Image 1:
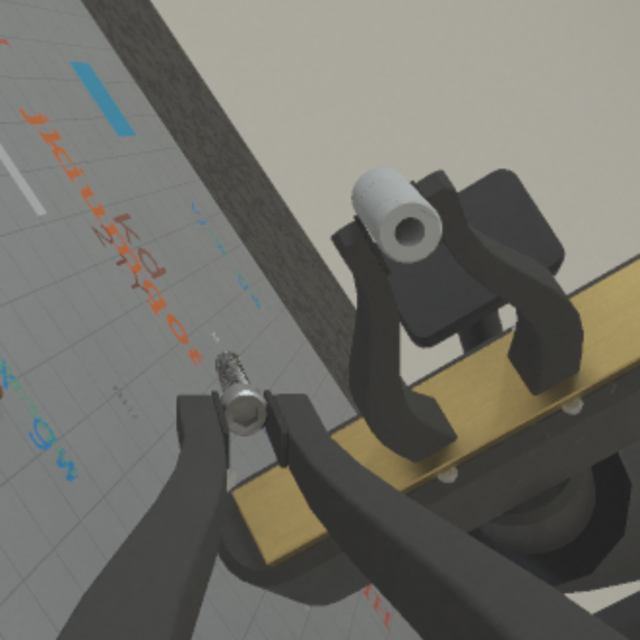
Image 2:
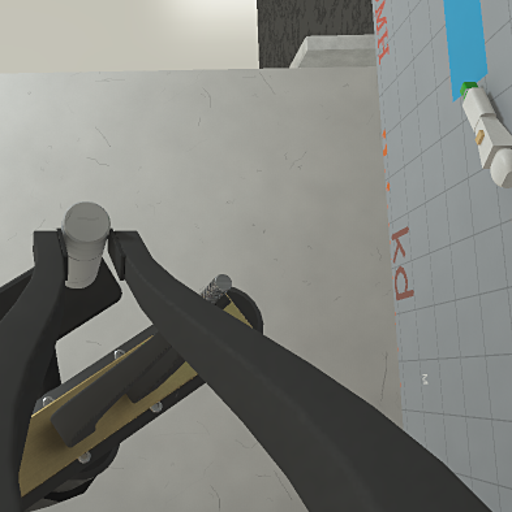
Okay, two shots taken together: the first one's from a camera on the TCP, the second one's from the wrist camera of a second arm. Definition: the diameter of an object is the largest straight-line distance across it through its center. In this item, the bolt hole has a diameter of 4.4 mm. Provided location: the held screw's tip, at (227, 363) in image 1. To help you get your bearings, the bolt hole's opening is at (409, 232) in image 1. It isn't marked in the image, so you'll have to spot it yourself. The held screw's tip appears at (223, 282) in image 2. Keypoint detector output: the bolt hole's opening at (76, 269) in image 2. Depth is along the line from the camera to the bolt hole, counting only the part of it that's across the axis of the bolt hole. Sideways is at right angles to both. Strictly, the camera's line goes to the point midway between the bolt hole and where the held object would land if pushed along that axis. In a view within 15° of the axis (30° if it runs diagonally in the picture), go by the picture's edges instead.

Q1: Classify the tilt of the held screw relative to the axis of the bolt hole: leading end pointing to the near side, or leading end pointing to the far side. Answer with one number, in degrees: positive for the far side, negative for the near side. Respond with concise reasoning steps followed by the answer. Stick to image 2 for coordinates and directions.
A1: Leading end at (223, 282)
10 mm back along its center line: (209, 296)
If it were straight, that would be at (212, 298)
The difference has a component of 0.5 px to the far side
At about 3.92 px/mm, that's 0.5 / 3.92 = 0.1 mm
Its back end leans asin(0.1 / 10) = 1° that way, so its leading end points to the near side
Final answer: -1
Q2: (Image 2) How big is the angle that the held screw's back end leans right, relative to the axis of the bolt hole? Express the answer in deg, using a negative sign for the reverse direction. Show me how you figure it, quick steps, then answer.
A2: Leading end at (223, 282)
10 mm back along its center line: (209, 296)
If it were straight, that would be at (212, 298)
The difference has a component of 4.0 px left
At about 4.5 px/mm, that's 4.0 / 4.5 = 0.9 mm
Its back end leans asin(0.9 / 10) = 5° that way, so its leading end points right
Final answer: -5
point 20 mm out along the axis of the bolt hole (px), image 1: (441, 270)
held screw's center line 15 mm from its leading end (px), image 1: (238, 392)
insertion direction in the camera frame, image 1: [0.01, -0.34, 0.94]
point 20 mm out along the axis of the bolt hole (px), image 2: (68, 301)
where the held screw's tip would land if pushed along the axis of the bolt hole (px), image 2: (224, 280)
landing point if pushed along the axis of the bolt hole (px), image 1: (227, 361)
